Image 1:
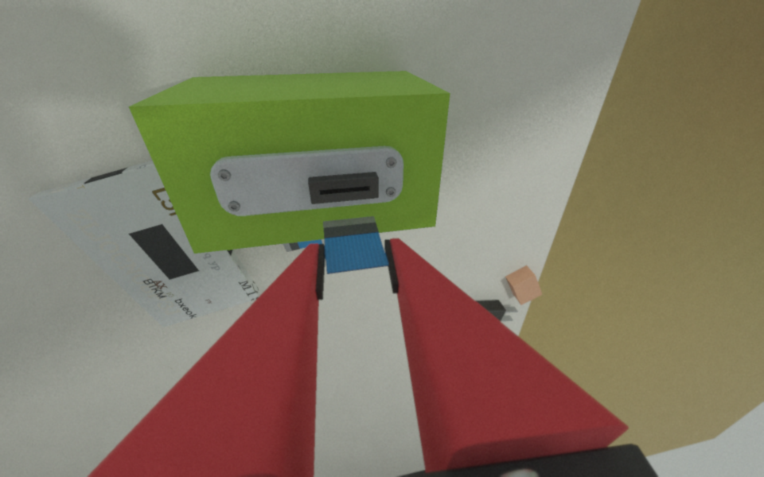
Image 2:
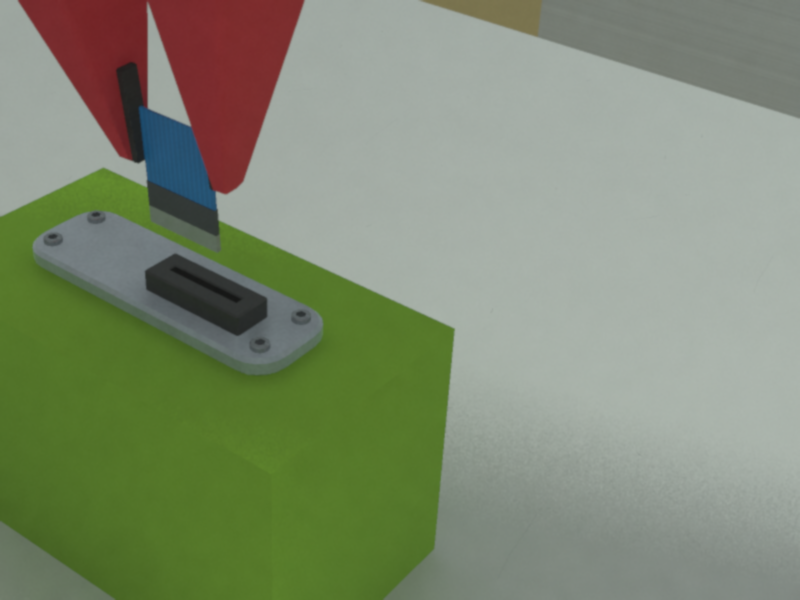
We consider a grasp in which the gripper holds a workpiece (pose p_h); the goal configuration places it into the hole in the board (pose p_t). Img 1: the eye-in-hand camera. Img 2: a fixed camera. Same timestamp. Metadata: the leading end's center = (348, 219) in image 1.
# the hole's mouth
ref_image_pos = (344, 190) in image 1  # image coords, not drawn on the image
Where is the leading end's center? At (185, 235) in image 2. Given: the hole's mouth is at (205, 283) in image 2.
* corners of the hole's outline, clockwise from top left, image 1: (319, 190), (369, 186), (369, 190), (320, 195)
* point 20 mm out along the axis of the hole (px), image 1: (350, 216)
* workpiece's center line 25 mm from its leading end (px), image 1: (357, 265)
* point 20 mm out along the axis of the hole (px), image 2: (201, 202)
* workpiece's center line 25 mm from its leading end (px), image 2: (175, 128)
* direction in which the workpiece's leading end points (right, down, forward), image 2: [-0.02, 0.80, 0.60]
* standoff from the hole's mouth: 14 mm
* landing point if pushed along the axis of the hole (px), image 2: (188, 292)
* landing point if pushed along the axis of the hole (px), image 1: (345, 201)
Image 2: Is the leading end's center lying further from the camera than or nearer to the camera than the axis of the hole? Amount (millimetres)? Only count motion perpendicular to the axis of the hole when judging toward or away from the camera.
nearer, 3 mm
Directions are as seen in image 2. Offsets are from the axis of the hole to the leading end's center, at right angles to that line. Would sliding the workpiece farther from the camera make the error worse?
No
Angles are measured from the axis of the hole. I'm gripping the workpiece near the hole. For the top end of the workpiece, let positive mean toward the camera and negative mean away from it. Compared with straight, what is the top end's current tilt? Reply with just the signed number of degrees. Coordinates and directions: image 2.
2
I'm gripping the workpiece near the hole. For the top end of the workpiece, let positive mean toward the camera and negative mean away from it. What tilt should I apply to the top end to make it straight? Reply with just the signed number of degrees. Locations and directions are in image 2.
-2
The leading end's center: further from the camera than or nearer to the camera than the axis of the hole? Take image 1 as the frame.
further
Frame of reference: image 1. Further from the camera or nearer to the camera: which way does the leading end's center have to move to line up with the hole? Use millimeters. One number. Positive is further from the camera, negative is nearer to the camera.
-5
